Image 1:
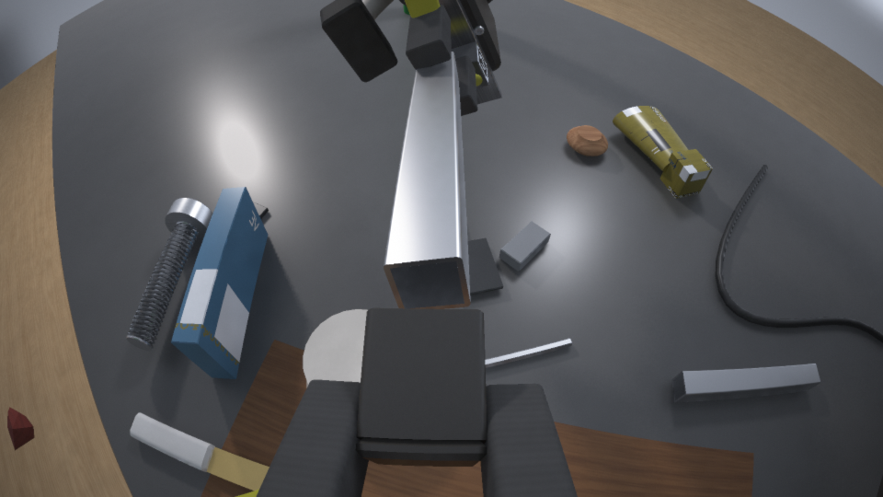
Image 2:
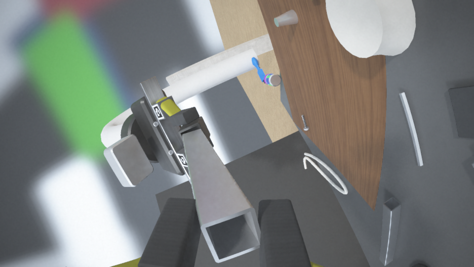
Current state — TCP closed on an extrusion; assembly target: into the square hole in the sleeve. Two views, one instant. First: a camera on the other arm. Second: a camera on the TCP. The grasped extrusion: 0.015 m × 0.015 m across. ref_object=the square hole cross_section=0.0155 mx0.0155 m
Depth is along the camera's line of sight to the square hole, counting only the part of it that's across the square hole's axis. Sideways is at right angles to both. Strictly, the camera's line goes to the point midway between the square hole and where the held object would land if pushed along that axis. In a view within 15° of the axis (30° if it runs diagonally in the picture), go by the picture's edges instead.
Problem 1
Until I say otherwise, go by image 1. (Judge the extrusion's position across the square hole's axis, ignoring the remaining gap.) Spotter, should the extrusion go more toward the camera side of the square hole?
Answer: Yes
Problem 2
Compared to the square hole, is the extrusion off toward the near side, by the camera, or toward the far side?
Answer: Toward the far side, 2.2 mm.
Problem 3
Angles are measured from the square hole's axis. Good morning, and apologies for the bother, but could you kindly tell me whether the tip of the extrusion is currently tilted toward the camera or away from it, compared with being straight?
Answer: Toward
